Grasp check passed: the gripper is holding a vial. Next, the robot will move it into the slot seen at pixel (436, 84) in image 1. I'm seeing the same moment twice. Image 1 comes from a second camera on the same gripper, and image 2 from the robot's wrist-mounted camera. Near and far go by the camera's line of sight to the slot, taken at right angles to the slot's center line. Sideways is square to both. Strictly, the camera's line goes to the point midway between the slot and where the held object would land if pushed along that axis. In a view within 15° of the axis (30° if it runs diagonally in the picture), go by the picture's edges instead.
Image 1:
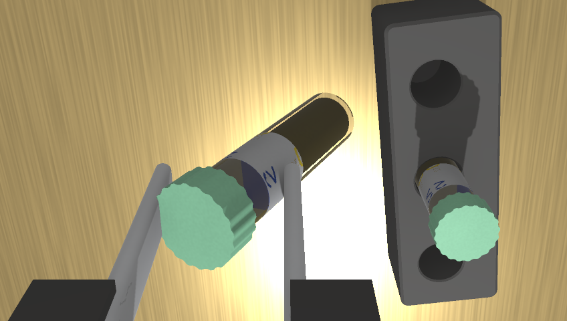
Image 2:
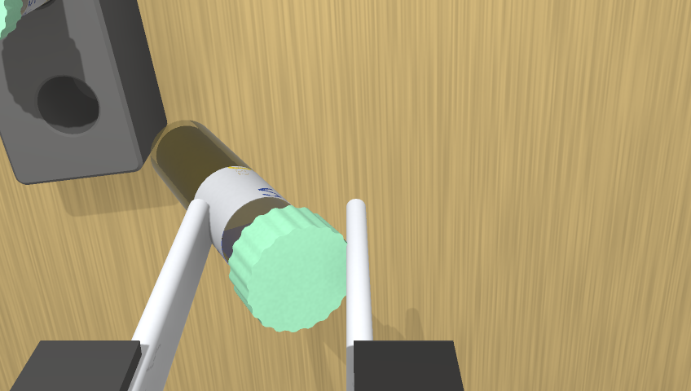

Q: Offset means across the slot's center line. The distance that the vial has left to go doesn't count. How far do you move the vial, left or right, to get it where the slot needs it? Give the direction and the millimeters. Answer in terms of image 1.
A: 36.8 mm right
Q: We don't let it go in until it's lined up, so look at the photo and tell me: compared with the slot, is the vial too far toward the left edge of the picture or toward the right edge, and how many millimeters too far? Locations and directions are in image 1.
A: Toward the left edge, 36.8 mm
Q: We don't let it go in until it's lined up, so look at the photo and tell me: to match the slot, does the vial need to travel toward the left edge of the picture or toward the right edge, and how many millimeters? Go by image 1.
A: Toward the right edge, 36.8 mm
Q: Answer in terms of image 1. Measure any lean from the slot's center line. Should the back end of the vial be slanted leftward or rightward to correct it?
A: It should be slanted rightward.
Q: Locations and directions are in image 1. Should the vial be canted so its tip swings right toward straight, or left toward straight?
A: Left
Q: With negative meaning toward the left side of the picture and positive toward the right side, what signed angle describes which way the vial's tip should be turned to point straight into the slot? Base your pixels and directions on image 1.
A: -25°
